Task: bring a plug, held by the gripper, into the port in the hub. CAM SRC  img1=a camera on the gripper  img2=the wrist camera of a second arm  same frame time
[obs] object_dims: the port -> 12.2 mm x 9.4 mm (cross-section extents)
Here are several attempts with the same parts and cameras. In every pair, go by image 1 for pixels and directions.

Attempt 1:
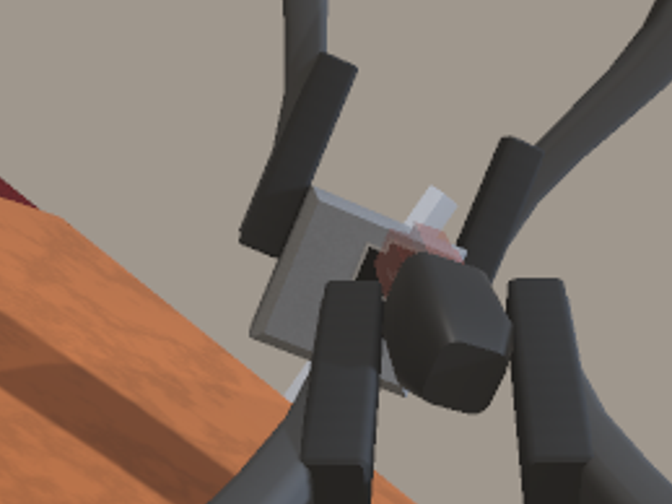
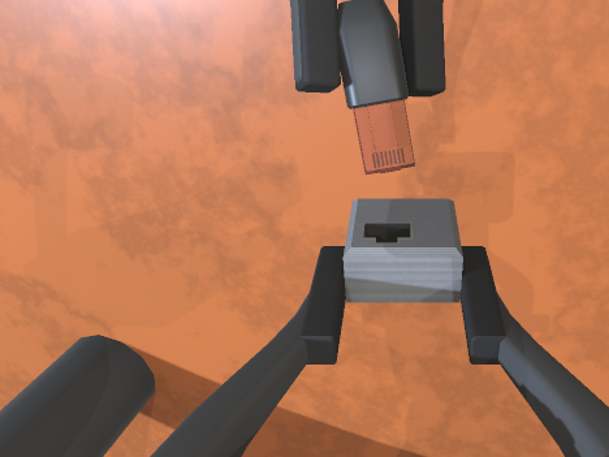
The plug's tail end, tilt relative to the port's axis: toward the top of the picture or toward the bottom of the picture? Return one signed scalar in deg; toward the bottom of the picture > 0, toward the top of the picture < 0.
+21

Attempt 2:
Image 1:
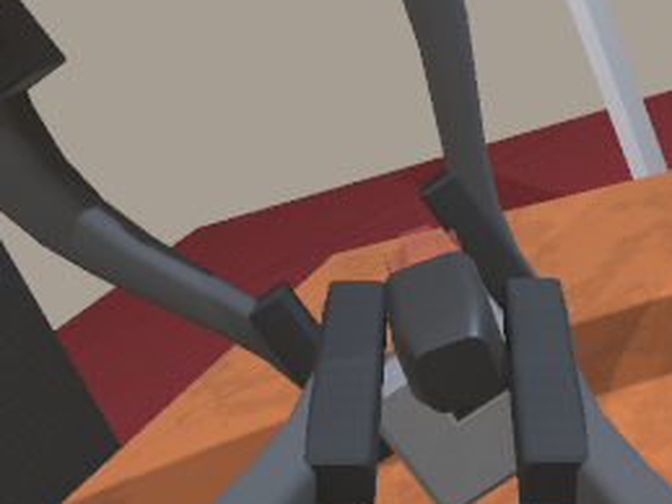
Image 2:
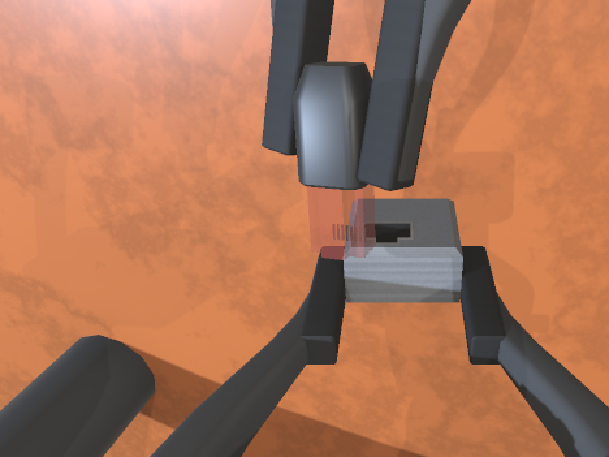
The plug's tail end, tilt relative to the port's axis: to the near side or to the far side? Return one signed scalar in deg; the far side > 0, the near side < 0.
+9

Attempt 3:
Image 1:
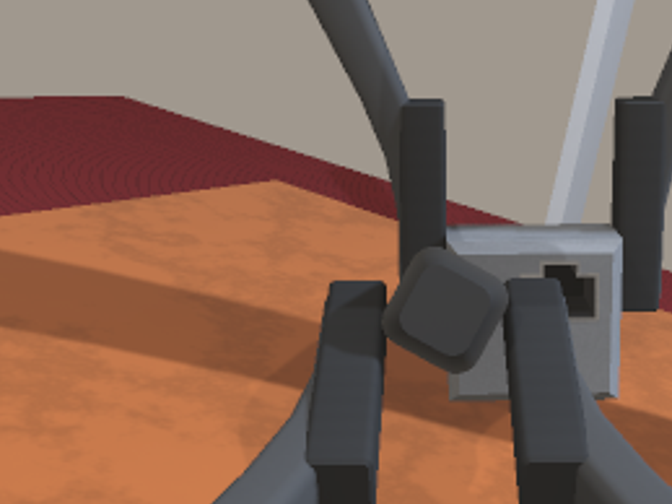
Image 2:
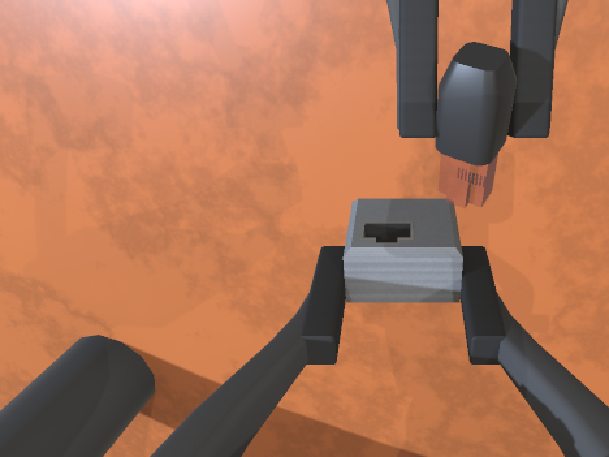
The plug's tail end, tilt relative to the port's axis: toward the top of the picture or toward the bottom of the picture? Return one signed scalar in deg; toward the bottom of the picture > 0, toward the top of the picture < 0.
-15

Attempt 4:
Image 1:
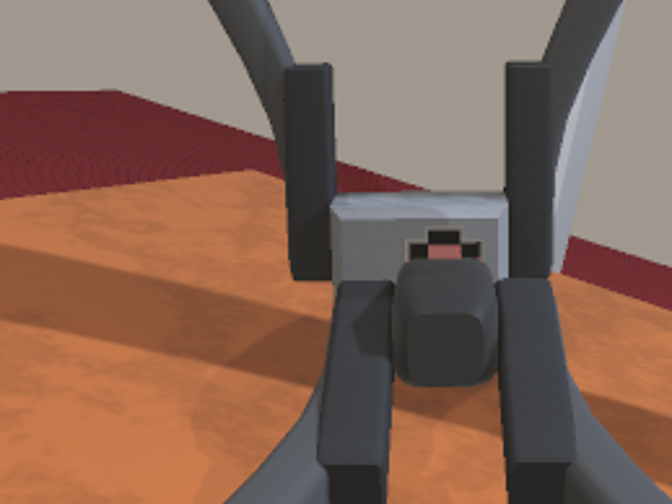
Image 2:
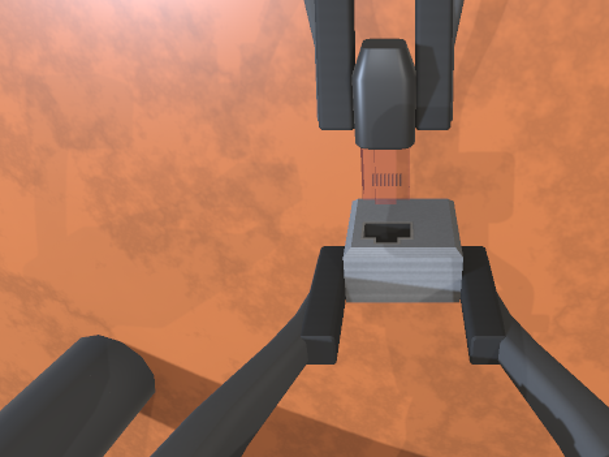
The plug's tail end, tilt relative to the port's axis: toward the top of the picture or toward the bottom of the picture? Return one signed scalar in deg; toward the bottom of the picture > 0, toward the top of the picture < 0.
0

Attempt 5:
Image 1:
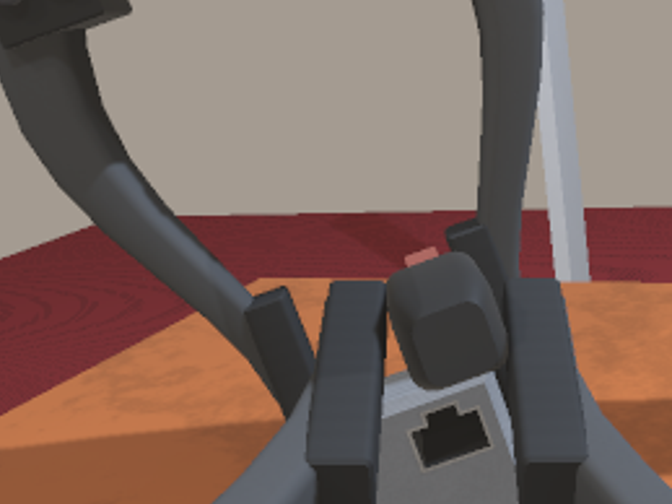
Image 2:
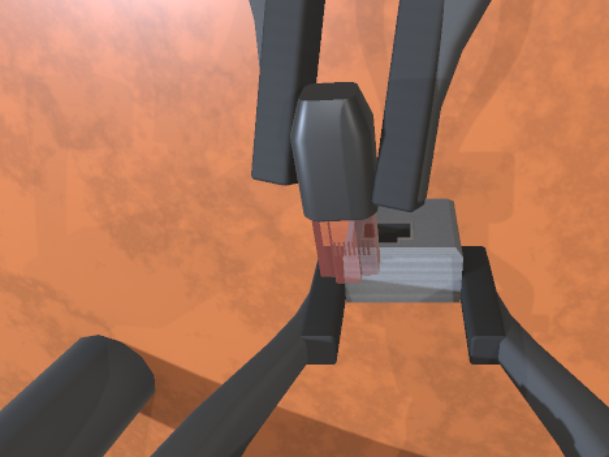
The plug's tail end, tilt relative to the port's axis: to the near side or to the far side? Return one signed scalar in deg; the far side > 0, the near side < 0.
-1

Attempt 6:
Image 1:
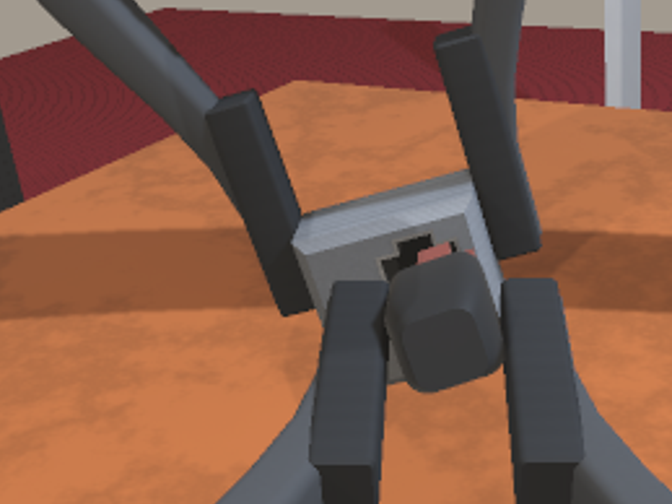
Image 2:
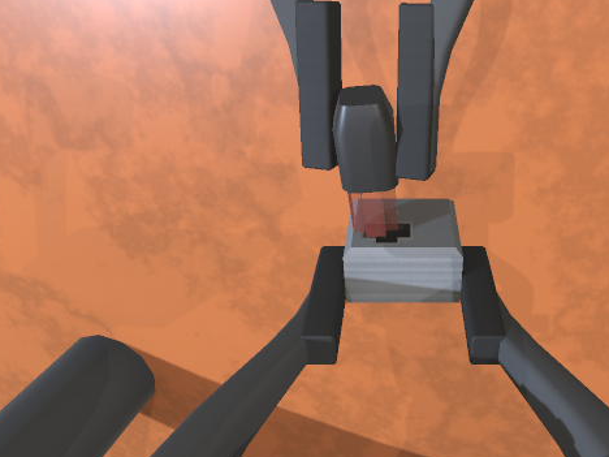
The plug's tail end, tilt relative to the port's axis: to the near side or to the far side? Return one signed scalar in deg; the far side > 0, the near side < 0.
-9
